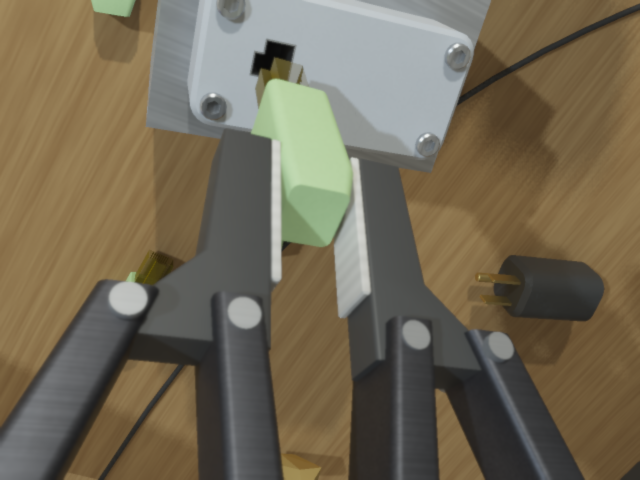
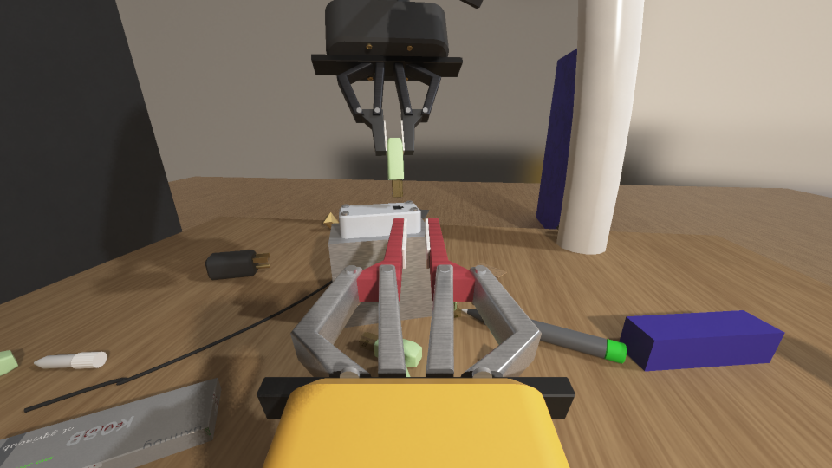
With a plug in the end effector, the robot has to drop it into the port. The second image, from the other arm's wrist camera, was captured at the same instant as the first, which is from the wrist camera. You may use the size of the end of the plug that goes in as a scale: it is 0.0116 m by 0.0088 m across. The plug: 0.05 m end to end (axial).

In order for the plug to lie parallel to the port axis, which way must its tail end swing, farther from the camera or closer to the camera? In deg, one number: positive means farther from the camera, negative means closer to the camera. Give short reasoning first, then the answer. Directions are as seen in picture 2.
If it were straight, the plug would be seen about 77° from end-on
It's seen about 88° from end-on
Its tail end leans 88 - 77 = 11° farther from the camera, so its tip points closer to the camera
Final answer: -11

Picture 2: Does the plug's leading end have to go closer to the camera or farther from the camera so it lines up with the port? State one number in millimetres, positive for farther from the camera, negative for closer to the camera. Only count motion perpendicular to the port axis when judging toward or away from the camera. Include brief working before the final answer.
Picture 2: tip at [396, 197], port at [397, 207]
Picture 1: tip at [280, 83], port at [275, 67]
Let g be the gap along the axis, d the offset away from picture 2's camera, and s the offset to the right in picture 2
s ≈ -0.2 mm
In picture 2 it looks 9.3 mm out along the axis: 0.96 g + 0.27 d = 9.3
In picture 1 it looks -1.0 mm across the axis (right is positive): -0.8 d - 0.6 s = -1.0
Solving: g = 9.3 mm, d = 1.4 mm
Final answer: -1.4

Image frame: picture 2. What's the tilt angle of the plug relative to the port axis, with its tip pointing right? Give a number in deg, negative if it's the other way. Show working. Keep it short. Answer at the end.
Tip at [396, 197]
30 mm back along its center line: [395, 162]
If it were straight, that would be at [395, 162]
The difference has a component of 0.5 px left
At about 1.17 px/mm, that's 0.5 / 1.17 = 0.4 mm
Its tail end leans asin(0.4 / 30) = 1° that way, so its tip points right
Final answer: 1
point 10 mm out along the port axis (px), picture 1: [282, 78]
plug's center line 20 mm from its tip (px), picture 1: [291, 128]
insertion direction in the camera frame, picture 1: [-0.22, -0.48, 0.85]
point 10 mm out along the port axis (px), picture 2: [396, 196]
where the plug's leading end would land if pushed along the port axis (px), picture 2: [396, 207]
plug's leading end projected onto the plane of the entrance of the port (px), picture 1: [274, 73]

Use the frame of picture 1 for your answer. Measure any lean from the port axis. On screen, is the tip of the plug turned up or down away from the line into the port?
up
